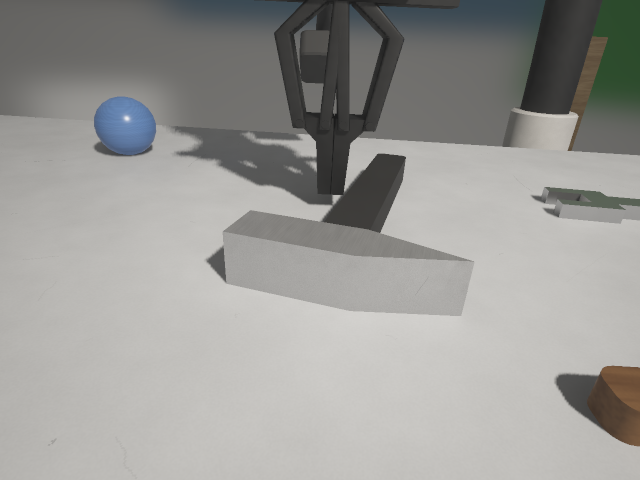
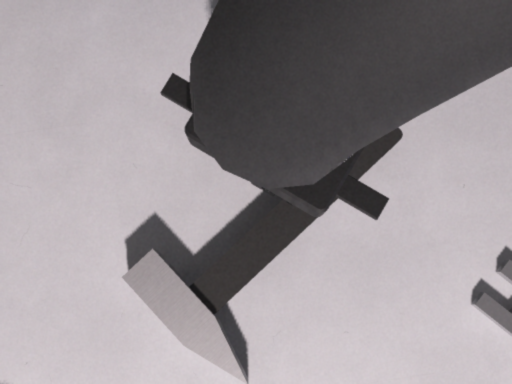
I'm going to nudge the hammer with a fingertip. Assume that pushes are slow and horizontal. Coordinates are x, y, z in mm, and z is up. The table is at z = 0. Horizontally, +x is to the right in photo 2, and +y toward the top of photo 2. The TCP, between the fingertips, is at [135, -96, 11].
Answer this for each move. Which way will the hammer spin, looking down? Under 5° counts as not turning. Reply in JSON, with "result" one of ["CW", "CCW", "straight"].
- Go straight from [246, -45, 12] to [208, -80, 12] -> {"result": "straight"}
